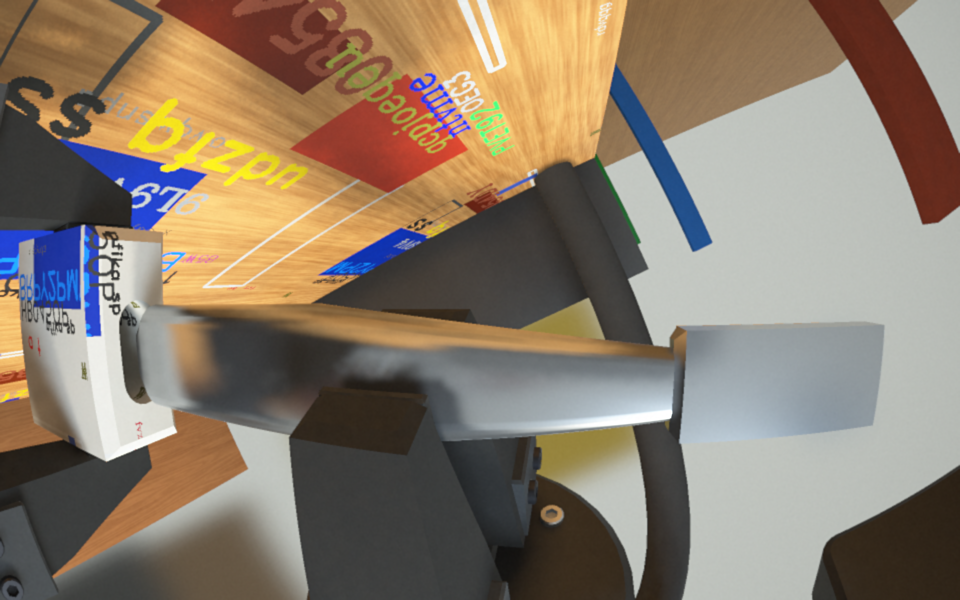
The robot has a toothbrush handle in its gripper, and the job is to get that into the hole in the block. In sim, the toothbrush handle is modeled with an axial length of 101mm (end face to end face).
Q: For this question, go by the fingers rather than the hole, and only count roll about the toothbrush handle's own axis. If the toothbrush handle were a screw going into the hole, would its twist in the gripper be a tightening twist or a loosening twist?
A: It would be a tightening twist of 25 degrees.
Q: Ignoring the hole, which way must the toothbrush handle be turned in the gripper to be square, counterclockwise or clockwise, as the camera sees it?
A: It must be turned counterclockwise in the gripper.
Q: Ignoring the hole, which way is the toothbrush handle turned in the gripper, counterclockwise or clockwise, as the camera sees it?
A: It's turned clockwise in the gripper.
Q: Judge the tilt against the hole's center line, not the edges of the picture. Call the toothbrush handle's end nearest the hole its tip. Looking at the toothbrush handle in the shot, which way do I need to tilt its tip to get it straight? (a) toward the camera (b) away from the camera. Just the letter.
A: a
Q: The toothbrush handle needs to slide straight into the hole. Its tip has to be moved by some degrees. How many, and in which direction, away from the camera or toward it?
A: 4 degrees, toward the camera.
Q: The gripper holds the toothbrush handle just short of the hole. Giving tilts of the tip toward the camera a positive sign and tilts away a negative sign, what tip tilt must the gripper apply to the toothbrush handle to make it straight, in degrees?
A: +4°
